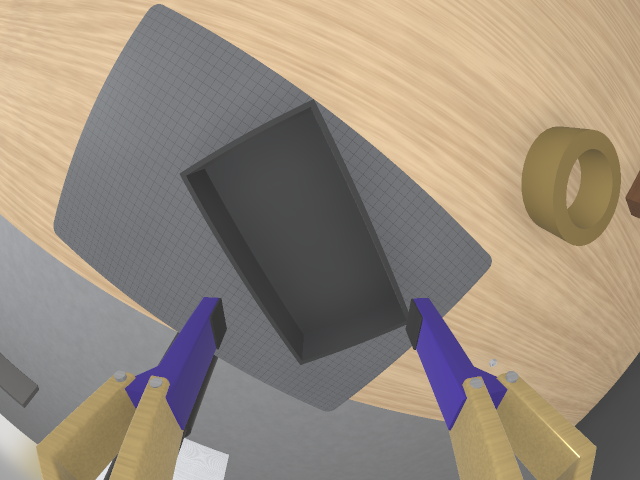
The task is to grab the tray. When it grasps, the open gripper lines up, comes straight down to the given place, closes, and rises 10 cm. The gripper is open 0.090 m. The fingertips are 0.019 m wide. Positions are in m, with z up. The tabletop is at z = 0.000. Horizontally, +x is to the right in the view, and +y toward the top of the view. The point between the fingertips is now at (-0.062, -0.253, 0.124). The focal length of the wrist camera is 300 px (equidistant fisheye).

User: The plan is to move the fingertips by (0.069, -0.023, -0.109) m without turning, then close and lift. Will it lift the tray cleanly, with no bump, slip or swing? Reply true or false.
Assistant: true

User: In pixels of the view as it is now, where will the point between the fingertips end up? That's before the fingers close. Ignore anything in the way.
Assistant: (397, 262)

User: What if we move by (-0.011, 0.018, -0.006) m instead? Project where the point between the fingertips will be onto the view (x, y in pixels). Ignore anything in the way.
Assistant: (293, 278)

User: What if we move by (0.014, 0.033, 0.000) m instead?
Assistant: (349, 253)

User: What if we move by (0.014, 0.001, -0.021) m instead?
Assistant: (342, 291)

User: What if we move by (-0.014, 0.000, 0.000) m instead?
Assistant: (287, 316)

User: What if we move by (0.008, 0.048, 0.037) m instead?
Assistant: (342, 256)

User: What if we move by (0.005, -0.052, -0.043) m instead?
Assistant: (324, 342)

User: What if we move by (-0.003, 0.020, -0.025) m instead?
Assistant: (309, 257)

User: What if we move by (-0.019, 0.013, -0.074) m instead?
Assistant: (289, 237)
